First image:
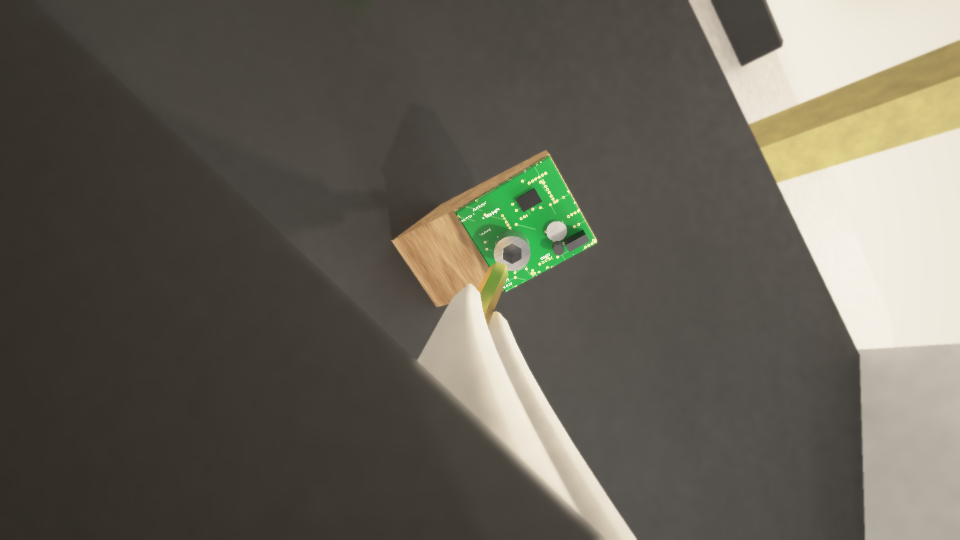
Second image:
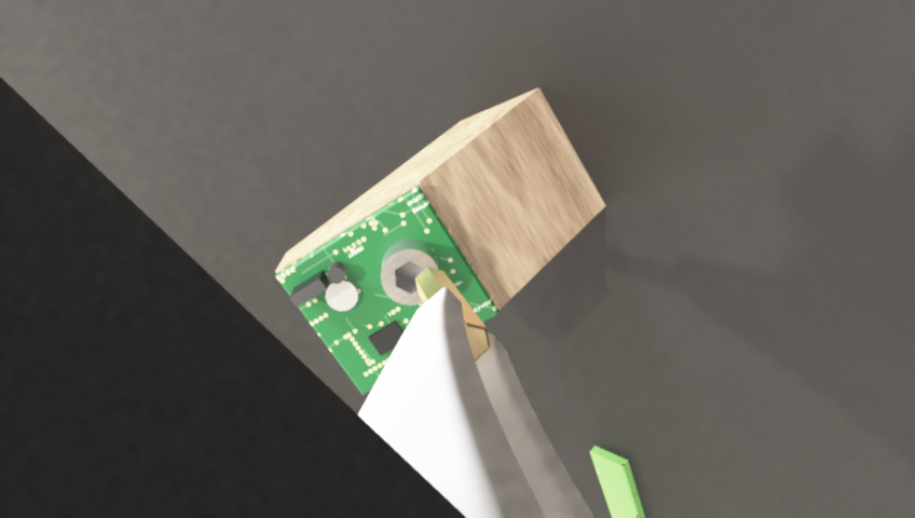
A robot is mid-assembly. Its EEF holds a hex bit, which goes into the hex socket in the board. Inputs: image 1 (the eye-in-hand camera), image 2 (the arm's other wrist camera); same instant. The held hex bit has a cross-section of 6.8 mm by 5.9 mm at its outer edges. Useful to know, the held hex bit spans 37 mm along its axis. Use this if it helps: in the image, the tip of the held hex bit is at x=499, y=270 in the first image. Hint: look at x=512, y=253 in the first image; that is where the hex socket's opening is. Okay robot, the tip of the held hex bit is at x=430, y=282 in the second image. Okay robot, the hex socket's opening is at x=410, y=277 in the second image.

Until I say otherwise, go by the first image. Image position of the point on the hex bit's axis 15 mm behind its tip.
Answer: x=490, y=288
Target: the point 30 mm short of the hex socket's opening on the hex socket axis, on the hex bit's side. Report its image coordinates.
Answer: x=511, y=284
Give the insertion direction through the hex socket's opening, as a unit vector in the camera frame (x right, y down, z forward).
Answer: [0.07, -0.32, 0.94]
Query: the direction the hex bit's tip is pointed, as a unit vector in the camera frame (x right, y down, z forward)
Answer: [0.21, -0.36, 0.91]
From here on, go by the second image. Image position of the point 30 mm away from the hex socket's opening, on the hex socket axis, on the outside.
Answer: x=411, y=326
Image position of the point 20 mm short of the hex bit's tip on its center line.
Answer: x=449, y=310
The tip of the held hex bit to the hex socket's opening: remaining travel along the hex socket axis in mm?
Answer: 11.3 mm
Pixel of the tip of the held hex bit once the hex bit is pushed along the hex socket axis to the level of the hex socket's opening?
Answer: x=429, y=266
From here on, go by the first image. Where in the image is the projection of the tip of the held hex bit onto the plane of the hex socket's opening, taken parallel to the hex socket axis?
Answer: x=500, y=260
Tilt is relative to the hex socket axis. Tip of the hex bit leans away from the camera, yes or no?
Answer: No
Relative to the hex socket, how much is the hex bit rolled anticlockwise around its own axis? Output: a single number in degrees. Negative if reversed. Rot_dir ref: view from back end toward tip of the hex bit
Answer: +11
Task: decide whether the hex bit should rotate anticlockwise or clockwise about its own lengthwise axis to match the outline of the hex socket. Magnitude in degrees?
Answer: 11 deg clockwise
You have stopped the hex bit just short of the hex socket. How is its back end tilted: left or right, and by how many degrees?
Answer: Left, 8°
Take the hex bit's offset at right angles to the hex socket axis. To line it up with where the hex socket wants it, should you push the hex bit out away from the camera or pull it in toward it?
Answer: Pull in
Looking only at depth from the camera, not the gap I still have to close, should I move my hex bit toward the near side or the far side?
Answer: Toward the near side.
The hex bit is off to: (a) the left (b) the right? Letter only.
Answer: a
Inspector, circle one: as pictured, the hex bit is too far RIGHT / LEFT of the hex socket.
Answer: Left
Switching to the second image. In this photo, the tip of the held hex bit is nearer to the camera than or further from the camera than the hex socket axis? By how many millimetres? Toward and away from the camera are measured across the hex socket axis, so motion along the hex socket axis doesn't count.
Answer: 2.3 mm nearer
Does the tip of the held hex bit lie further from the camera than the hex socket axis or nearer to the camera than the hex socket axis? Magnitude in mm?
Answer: 2.3 mm nearer
